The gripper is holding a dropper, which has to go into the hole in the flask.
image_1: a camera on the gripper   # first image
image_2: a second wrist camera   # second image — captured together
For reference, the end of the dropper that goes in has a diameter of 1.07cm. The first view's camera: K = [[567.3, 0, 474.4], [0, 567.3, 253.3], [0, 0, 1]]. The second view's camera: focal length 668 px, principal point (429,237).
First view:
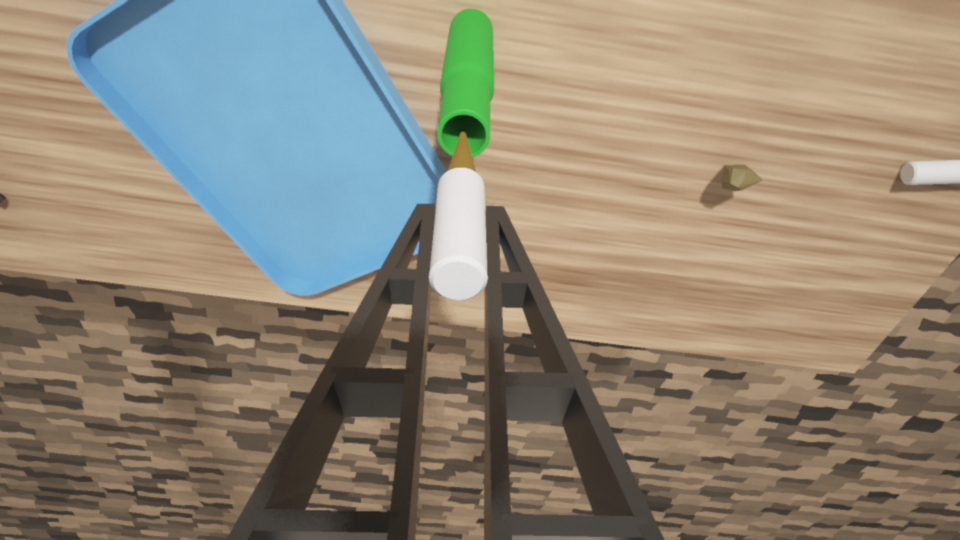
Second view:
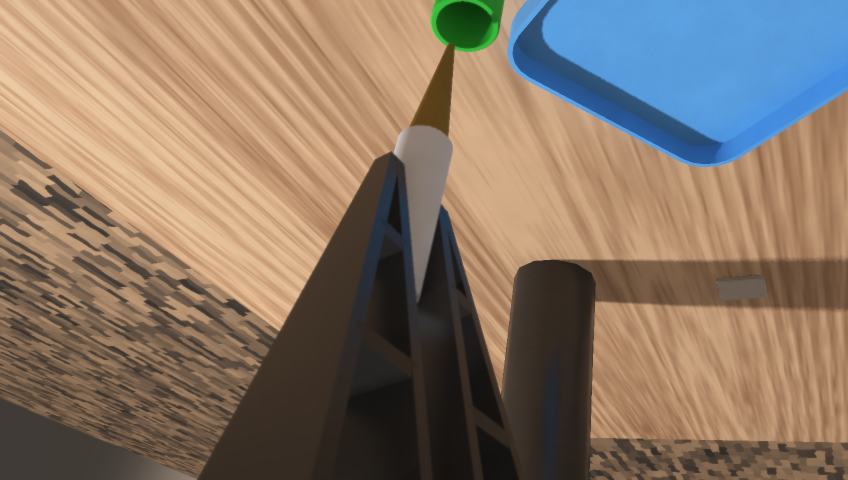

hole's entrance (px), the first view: (463,135)
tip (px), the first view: (462,134)
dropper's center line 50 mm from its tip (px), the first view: (460,216)
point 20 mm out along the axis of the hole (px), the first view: (461,163)
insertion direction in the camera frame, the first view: [0.02, -0.62, 0.78]
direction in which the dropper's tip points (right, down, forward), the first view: [0.00, -0.61, 0.79]
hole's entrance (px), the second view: (464,25)
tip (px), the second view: (451,46)
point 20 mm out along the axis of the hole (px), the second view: (453,77)
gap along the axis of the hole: 6 mm
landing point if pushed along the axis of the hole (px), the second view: (454,30)
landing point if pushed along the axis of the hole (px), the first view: (463,126)
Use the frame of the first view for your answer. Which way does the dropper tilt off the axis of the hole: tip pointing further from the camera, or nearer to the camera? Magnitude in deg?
further, 1.0°
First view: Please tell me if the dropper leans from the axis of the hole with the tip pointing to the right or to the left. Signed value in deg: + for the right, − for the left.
-1.1
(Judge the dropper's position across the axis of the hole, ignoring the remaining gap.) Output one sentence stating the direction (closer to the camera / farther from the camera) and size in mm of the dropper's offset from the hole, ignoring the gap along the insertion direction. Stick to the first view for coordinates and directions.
The dropper is 3 mm closer to the camera.
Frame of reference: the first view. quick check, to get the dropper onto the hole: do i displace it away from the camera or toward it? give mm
away from the camera, 3 mm
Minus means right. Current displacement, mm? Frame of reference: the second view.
2 mm
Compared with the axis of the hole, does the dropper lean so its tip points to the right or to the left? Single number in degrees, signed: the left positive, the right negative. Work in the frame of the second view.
-1.4
